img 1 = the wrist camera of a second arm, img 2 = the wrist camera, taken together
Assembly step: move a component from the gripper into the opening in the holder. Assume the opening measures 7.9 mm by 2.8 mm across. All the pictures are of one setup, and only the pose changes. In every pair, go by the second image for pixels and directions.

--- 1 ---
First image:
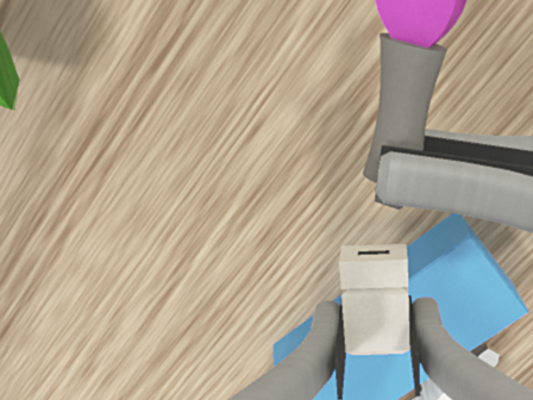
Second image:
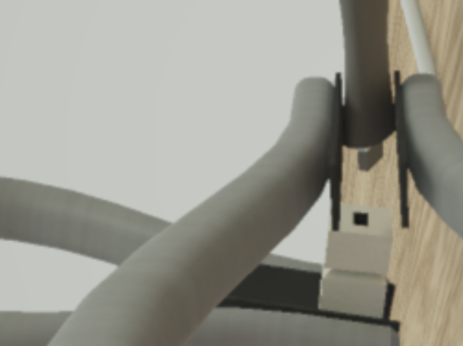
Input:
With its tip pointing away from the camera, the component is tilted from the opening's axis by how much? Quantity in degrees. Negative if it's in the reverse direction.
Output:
10

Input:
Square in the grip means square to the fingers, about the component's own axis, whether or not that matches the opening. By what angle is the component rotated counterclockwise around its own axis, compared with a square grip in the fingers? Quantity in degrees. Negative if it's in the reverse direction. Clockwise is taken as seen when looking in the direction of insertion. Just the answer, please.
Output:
-24

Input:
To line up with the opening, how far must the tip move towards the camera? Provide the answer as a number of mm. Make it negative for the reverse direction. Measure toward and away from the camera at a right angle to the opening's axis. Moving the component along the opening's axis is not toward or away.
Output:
-4.2

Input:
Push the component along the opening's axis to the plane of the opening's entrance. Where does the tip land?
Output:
(363, 226)

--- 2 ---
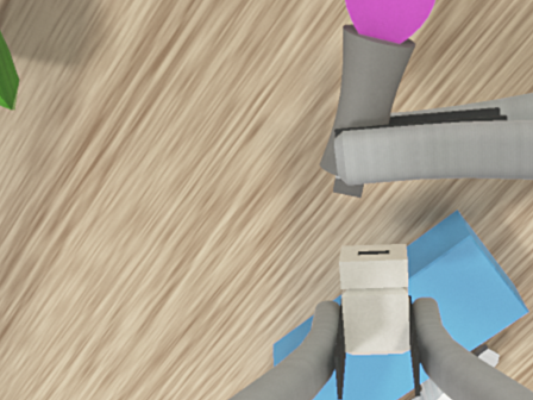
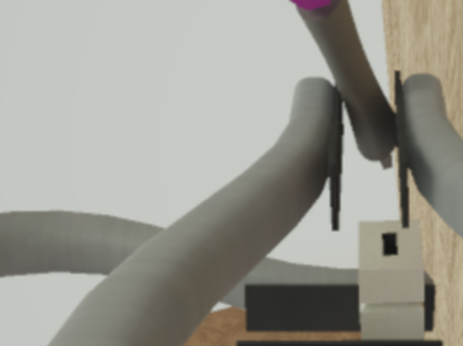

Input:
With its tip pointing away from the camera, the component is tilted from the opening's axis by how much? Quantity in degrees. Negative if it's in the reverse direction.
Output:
15

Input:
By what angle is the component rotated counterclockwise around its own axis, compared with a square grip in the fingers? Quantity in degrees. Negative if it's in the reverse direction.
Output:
2

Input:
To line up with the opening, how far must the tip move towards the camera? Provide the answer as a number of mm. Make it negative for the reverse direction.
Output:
5.6

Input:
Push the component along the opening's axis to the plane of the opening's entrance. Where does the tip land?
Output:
(389, 227)

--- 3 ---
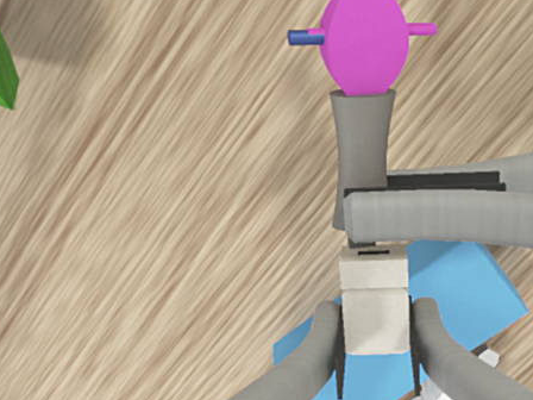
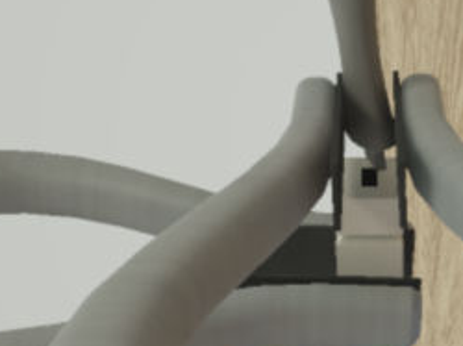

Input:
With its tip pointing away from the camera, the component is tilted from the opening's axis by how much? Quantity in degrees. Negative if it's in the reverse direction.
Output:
4

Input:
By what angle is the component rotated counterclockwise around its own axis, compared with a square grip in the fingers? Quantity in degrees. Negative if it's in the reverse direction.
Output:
19

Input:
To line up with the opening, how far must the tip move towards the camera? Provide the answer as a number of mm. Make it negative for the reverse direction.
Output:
2.9

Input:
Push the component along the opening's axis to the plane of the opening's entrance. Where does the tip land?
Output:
(375, 169)

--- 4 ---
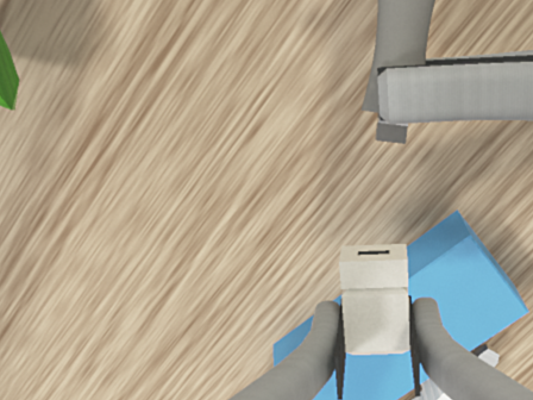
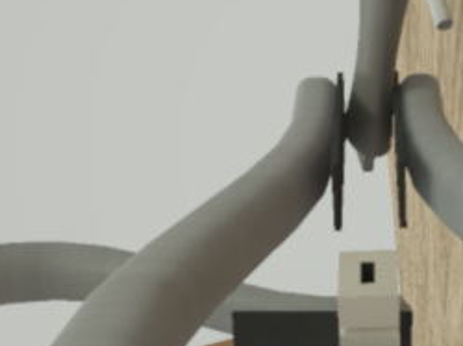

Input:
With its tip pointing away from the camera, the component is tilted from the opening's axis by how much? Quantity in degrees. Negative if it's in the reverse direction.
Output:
9

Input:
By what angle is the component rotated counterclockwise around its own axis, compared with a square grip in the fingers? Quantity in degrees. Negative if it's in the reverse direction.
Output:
11

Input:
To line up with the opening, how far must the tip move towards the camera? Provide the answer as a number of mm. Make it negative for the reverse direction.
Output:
-5.2

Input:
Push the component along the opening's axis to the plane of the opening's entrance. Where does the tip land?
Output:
(369, 286)

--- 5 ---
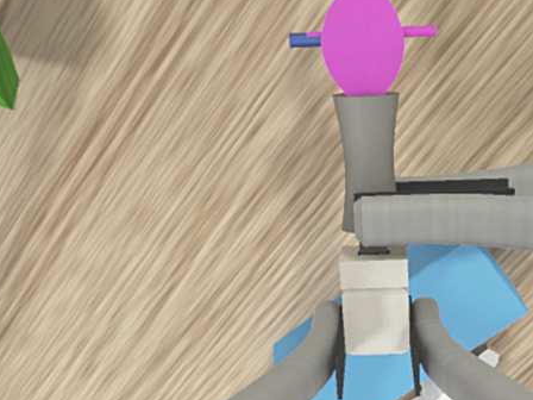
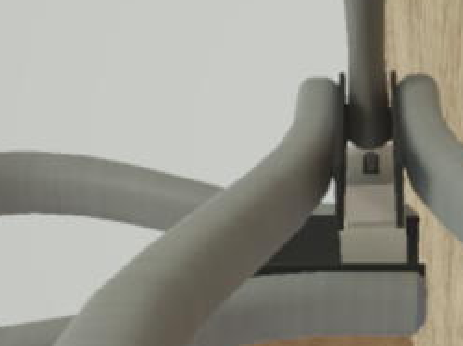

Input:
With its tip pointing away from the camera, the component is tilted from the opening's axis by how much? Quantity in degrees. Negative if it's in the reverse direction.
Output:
0

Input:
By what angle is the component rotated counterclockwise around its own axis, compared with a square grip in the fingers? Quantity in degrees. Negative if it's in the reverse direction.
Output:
0

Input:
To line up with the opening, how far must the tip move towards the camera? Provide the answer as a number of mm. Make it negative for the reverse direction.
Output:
0.0

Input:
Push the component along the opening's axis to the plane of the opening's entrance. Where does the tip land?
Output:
(371, 164)

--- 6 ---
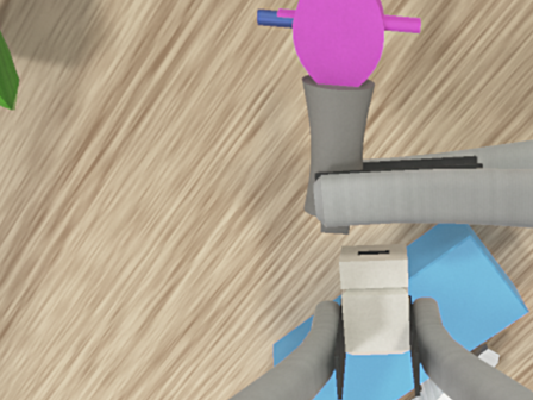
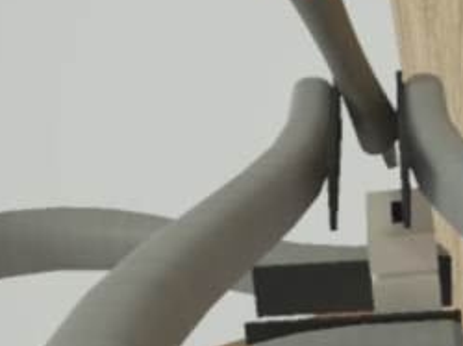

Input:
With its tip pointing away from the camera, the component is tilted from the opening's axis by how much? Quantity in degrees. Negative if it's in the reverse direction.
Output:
6

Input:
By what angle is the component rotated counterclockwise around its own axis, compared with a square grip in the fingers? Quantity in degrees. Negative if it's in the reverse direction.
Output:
1

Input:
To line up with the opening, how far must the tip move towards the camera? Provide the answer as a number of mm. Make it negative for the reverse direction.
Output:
9.2

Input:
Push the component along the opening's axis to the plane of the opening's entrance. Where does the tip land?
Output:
(395, 187)
